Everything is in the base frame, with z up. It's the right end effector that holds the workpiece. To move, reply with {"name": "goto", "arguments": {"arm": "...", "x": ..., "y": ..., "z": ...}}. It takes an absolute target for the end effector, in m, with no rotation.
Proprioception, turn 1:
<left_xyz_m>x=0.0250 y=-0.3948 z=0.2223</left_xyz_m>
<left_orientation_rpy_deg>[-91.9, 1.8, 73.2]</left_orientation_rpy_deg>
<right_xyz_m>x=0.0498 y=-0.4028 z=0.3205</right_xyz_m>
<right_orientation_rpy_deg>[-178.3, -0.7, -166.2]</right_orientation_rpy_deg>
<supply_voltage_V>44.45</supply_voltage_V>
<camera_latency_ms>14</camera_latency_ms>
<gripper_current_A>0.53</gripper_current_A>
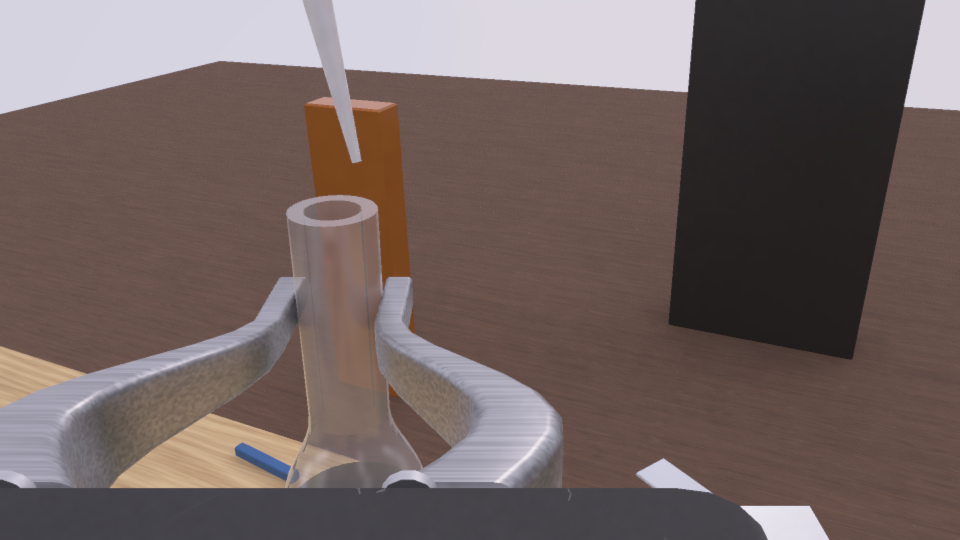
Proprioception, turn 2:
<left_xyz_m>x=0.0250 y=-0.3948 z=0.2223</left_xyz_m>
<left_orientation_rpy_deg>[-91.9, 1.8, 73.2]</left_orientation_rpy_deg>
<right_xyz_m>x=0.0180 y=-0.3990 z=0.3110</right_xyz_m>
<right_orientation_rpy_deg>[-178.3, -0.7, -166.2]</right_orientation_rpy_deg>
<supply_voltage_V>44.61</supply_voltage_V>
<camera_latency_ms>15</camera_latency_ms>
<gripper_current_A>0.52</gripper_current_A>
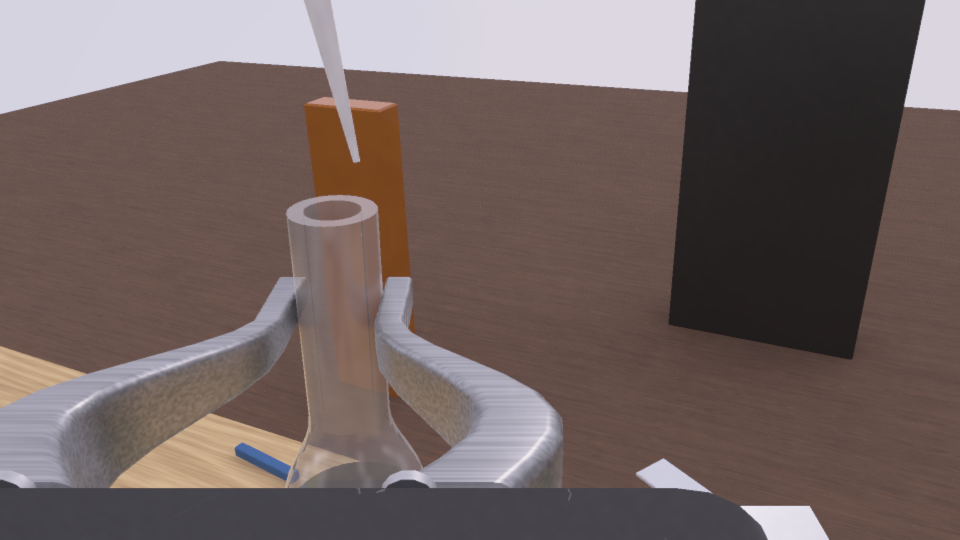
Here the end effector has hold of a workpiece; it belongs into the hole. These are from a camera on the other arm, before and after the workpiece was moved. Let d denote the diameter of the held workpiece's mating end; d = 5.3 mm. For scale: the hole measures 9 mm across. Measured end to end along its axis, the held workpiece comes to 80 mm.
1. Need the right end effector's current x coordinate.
0.0180
